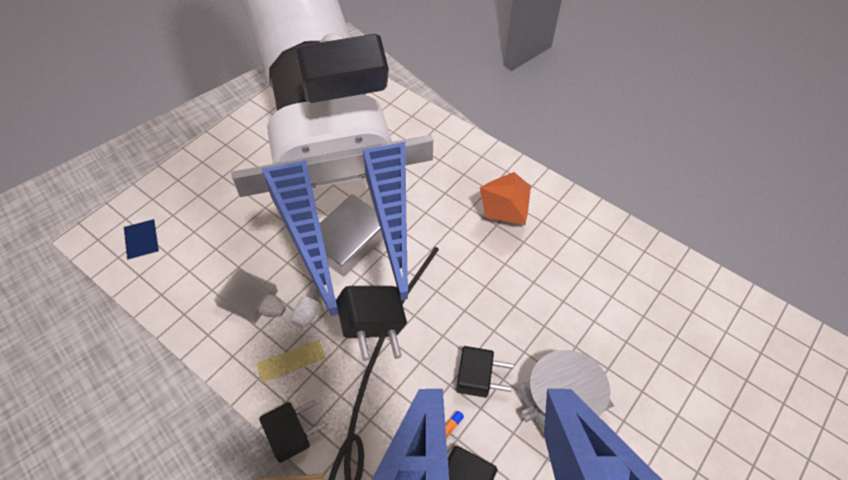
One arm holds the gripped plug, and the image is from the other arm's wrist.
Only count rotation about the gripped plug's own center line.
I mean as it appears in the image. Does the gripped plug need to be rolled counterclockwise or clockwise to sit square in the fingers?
counterclockwise

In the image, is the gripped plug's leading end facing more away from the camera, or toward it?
toward
